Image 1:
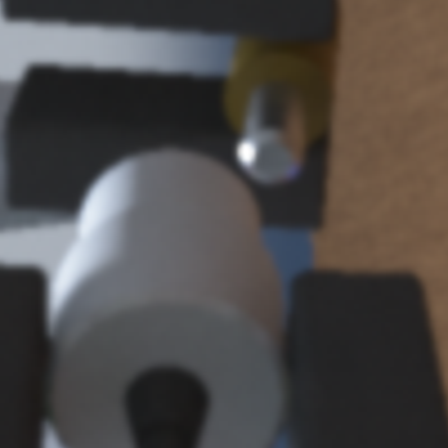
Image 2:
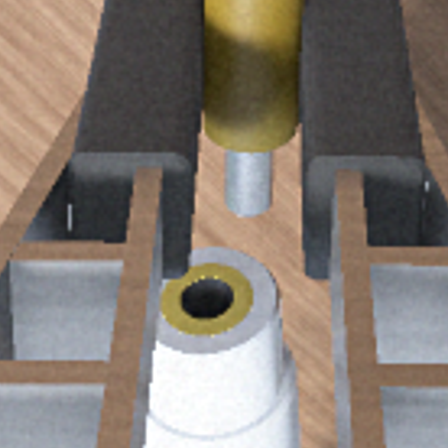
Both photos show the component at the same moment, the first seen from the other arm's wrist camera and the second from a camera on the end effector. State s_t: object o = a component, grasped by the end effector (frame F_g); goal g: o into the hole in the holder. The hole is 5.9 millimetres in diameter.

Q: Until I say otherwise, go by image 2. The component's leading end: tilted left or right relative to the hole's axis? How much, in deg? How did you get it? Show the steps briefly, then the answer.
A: Leading end at (248, 205)
20 mm back along its center line: (252, 54)
If it were straight, that would be at (239, 66)
The difference has a component of 14.3 px right
At about 9.39 px/mm, that's 14.3 / 9.39 = 1.5 mm
Its tail end leans asin(1.5 / 20) = 4° that way, so its leading end points left
So: Left, 4°
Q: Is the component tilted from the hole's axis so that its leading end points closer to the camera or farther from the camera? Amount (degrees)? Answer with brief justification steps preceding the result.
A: If it were straight, the component would be seen about 46° from end-on
It's seen about 52° from end-on
Its tail end leans 52 - 46 = 6° farther from the camera, so its leading end points closer to the camera
So: Closer, 6°
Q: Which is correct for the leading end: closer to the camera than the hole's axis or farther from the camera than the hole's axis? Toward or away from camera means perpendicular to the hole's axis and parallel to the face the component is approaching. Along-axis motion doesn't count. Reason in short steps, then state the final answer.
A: Image 2: leading end at (248, 205), hole at (206, 298)
Image 1: leading end at (271, 160), hole at (171, 228)
Let g be the gap along the axis, d the offset away from image 2's camera, and s the offset to the right in image 2
s ≈ 5.3 mm
In image 2 it looks 9.4 mm out along the axis: 0.68 g + 0.73 d - 0.02 s = 9.4
In image 1 it looks 8.9 mm across the axis (right is positive): 1.0 d + 0.08 s = 8.9
Solving: g = 4.9 mm, d = 8.5 mm
So: Farther
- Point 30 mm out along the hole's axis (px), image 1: (174, 87)
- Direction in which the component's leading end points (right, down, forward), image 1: [-0.09, 0.44, -0.89]
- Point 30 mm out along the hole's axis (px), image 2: (188, 83)
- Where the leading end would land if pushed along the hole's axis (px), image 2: (250, 236)
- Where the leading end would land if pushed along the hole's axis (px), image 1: (273, 185)
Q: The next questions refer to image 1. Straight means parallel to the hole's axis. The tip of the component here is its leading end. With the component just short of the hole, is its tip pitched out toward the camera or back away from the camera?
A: Back away from the camera
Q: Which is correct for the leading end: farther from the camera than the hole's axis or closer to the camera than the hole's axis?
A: Closer
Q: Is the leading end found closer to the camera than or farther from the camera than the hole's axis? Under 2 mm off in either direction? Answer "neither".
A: Closer
